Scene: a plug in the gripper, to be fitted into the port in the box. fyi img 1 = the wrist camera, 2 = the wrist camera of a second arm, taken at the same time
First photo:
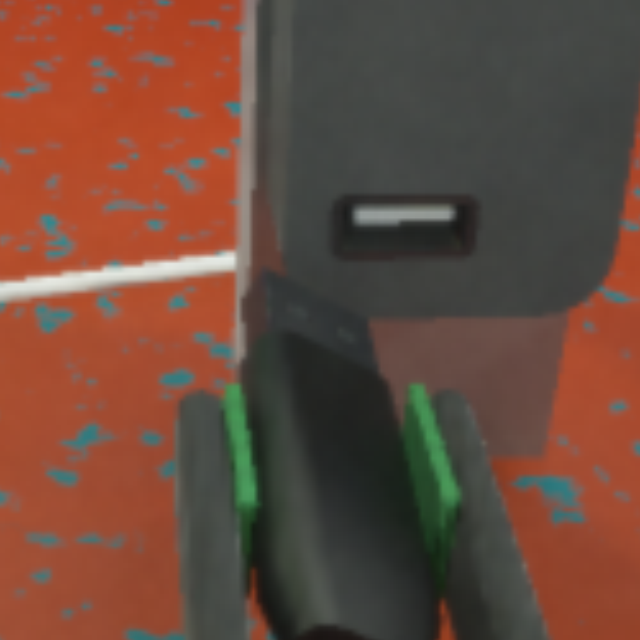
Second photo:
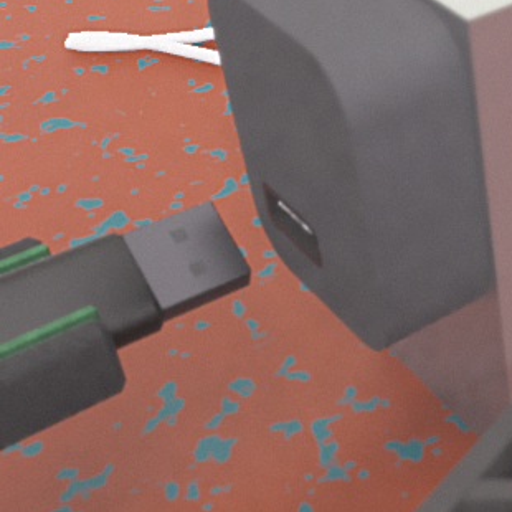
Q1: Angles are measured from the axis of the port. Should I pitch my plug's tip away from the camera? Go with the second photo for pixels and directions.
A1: Yes.

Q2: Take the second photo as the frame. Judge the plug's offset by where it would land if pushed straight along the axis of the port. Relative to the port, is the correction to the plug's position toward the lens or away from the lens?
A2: Toward the lens
